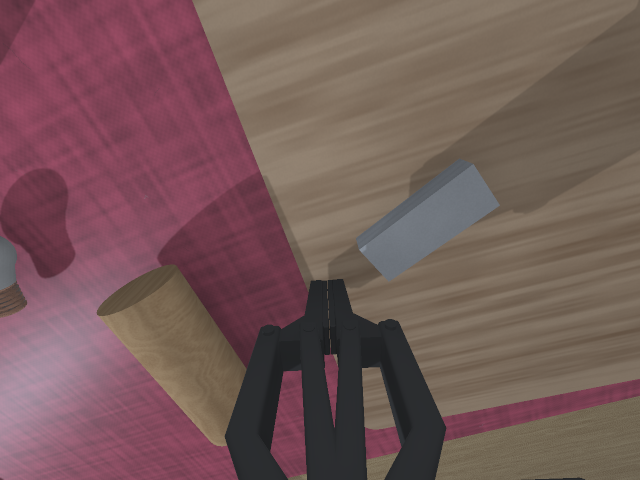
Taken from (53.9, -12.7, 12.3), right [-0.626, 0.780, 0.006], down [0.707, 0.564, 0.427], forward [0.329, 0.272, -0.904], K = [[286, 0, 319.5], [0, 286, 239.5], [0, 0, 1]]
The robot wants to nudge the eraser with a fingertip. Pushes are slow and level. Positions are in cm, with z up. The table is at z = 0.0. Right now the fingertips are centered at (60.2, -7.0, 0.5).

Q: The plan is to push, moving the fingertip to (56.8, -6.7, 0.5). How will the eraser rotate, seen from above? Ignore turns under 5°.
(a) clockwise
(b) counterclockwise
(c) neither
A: c

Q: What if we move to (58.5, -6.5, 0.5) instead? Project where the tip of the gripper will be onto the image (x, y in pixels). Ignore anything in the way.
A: (359, 275)

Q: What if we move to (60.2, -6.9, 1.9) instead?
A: (330, 311)

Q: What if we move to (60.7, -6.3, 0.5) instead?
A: (332, 305)
